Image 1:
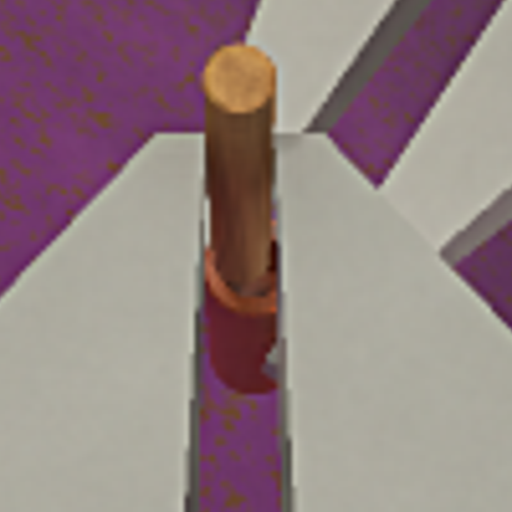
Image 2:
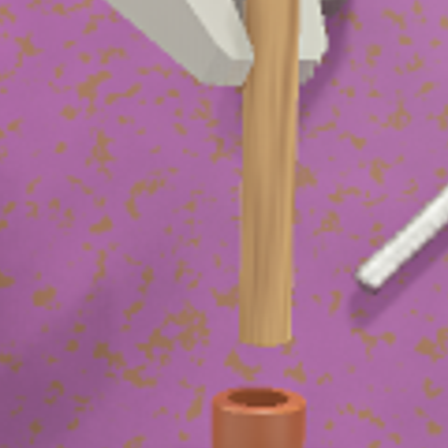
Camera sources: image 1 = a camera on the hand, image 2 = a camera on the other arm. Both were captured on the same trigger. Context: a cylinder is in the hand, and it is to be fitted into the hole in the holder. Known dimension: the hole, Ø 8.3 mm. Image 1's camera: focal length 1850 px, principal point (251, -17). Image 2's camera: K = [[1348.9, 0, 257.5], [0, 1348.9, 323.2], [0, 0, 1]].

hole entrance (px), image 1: (253, 265)
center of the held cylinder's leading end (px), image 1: (240, 257)
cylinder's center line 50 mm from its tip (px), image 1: (239, 93)
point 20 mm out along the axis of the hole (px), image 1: (253, 211)
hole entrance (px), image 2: (259, 398)
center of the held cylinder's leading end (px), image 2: (264, 341)
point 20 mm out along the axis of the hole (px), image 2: (262, 249)
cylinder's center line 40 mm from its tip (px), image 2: (272, 33)
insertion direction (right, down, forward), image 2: [-0.02, 0.97, 0.22]
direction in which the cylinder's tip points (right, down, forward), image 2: [-0.02, 0.97, 0.23]
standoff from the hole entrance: 7.3 mm
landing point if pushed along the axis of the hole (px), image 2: (263, 394)
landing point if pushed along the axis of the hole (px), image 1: (240, 275)
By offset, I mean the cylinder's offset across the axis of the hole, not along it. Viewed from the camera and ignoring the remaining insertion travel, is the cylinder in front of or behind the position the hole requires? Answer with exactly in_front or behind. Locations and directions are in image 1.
in_front
